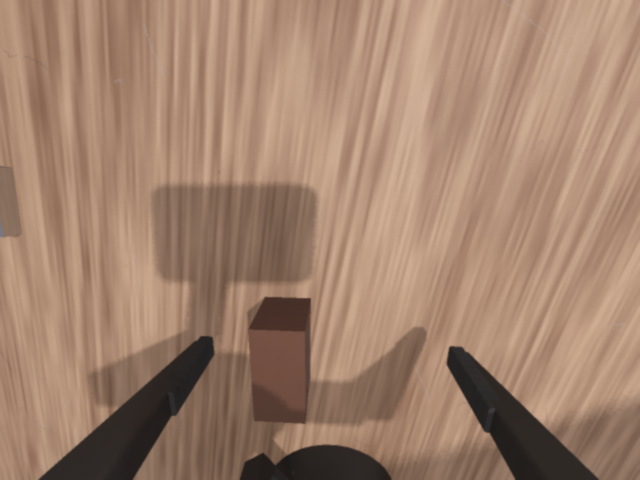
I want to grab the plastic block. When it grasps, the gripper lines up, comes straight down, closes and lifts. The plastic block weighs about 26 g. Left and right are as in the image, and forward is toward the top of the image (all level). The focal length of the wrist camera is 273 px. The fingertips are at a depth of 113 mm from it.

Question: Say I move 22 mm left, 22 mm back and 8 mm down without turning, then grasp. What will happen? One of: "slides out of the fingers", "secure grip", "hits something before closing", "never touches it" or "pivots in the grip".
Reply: secure grip

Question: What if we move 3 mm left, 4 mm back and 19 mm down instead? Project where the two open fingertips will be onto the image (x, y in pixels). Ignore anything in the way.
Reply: (226, 327) and (424, 335)

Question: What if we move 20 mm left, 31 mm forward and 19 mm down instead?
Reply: (181, 259) and (393, 265)

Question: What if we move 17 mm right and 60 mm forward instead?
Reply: (243, 203) and (518, 209)
